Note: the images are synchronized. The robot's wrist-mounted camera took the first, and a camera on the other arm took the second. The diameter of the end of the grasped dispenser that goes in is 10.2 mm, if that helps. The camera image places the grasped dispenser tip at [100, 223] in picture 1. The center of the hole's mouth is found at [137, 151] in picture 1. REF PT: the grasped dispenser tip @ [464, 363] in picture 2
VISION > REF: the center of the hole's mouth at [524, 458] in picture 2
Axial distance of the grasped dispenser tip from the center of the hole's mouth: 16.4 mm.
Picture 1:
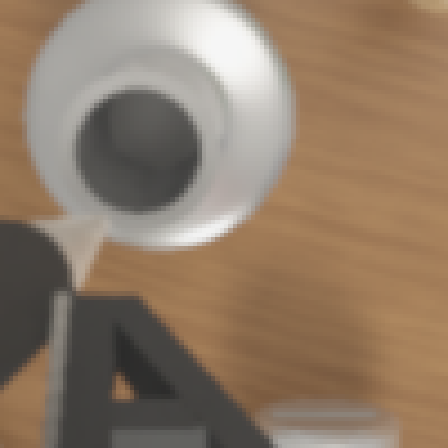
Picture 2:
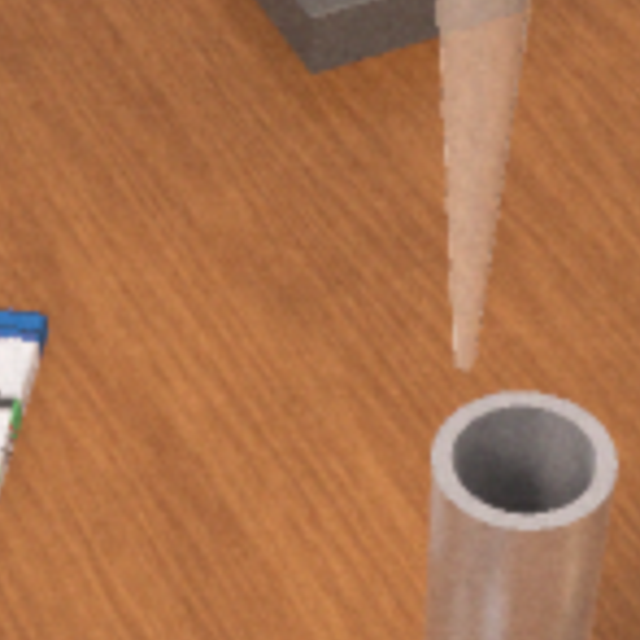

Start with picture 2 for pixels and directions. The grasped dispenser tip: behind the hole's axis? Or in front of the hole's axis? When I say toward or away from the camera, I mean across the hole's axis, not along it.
In front

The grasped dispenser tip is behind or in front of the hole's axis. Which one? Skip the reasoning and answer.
In front

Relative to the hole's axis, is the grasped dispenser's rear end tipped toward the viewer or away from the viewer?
Away

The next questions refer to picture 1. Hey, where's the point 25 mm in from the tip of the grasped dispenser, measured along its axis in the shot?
[66, 247]

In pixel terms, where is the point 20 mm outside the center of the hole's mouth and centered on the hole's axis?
[127, 168]

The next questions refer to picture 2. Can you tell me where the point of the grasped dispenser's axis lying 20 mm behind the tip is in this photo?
[473, 199]

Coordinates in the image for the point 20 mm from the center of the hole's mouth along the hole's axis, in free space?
[537, 322]

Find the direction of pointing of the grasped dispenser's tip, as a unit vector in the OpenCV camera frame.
[0.01, 0.67, 0.74]

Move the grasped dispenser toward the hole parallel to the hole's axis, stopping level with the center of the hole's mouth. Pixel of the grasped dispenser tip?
[457, 473]

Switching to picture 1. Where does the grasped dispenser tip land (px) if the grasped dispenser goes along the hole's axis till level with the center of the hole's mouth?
[111, 205]

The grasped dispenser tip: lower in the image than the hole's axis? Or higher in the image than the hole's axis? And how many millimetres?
6.8 mm lower

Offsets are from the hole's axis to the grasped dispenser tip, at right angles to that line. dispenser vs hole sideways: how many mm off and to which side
3.4 mm, left

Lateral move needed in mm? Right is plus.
3.4 mm
